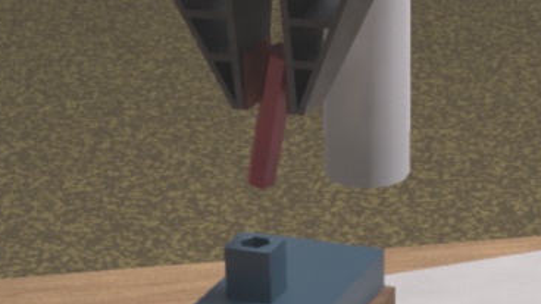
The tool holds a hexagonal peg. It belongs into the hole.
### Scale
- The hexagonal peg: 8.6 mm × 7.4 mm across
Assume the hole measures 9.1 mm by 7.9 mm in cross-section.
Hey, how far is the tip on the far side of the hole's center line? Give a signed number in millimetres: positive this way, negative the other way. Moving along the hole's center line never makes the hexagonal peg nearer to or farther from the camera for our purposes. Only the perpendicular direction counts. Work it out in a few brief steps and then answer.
Tip at (261,179), hole at (255,242)
Gap along the axis ≈ 16.8 mm
Pushed straight in, it lands at (262,234)
Its miss has a component of 6.8 px away from the camera
Scale that way ≈ 1.29 px/mm
Offset = 6.8 / 1.29 = 5.3 mm
=> 5.3
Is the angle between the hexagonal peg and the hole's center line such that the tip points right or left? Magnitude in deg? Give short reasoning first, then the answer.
Tip at (261,179)
30 mm back along its center line: (275,94)
If it were straight, that would be at (257,77)
The difference has a component of 17.0 px right
At about 3.66 px/mm, that's 17.0 / 3.66 = 4.6 mm
Its top leans asin(4.6 / 30) = 9° that way, so its tip points left
=> 9° left
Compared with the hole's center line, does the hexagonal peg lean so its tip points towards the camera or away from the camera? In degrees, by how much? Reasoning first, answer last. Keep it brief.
If it were straight, the hexagonal peg would be seen about 70° from end-on
It's seen about 51° from end-on
Its top leans 70 - 51 = 19° towards the camera, so its tip points away from the camera
=> 19° away
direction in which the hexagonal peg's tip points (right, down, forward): [-0.13, 0.71, 0.70]
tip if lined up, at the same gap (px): (253,186)
